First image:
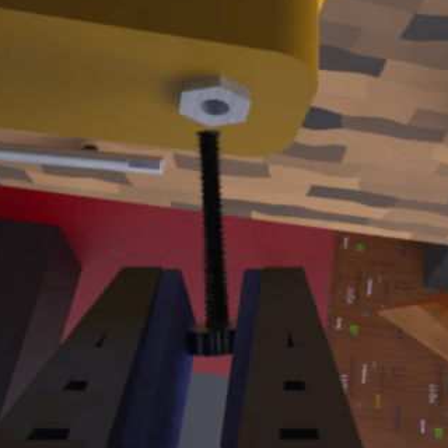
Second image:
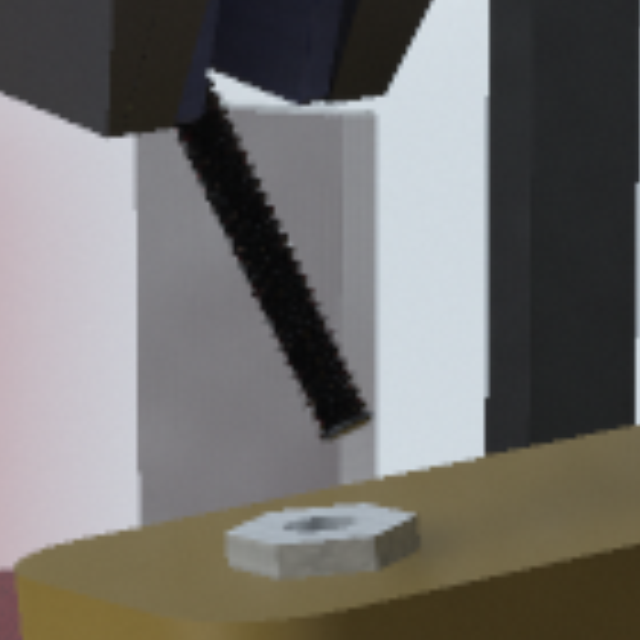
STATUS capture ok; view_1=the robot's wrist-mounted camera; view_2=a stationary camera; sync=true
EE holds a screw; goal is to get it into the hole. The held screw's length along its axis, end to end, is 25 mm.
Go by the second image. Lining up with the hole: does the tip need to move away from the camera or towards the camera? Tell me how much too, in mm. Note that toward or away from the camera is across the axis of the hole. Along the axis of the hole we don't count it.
1.6 mm away
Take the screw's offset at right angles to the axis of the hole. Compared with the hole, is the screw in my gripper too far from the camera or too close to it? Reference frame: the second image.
It's too close to the camera.
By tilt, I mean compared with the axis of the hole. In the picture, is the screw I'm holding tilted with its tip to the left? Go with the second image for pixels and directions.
No
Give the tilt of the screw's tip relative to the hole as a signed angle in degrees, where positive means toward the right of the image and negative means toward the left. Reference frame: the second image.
+21°
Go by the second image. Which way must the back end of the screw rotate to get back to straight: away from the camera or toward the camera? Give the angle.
Toward the camera, 16°
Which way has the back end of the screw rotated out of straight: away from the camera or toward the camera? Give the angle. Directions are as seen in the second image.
Away from the camera, 16°
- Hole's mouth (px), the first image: (214, 107)
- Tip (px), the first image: (208, 131)
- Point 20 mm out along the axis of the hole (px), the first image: (201, 262)
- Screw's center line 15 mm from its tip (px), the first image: (214, 260)
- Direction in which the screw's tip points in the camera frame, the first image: [-0.06, -1.00, 0.05]
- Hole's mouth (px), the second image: (321, 523)
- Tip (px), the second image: (349, 430)
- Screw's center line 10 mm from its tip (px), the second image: (259, 244)
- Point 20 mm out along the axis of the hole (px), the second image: (284, 114)
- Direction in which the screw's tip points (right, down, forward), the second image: [0.43, 0.90, 0.00]
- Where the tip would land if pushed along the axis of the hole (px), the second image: (357, 527)
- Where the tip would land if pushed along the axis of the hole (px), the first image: (211, 96)
